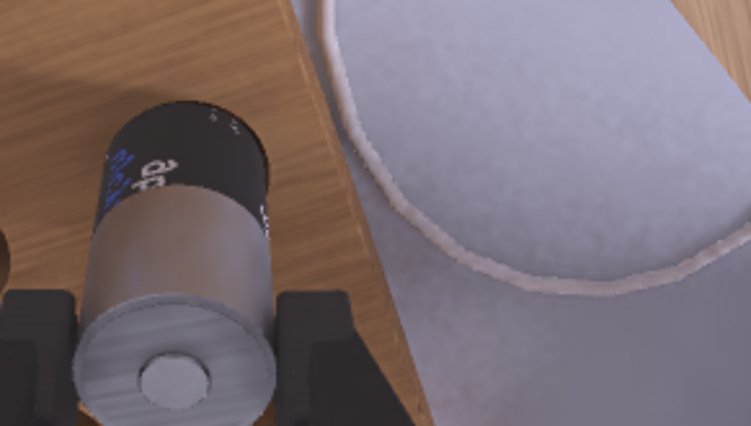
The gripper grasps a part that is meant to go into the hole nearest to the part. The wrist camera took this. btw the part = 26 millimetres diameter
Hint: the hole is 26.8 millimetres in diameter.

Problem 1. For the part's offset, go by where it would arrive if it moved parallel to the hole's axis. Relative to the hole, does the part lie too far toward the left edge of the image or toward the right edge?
It lies too far toward the left edge.
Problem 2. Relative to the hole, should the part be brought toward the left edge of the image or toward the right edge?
It should be brought toward the right edge.
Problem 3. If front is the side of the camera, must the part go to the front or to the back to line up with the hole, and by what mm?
To the back, 1 mm.
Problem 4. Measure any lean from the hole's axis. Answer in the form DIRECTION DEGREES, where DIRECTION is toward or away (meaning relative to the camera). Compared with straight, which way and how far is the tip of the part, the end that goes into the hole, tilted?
toward 4.2
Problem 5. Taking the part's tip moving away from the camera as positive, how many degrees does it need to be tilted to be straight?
4.2°
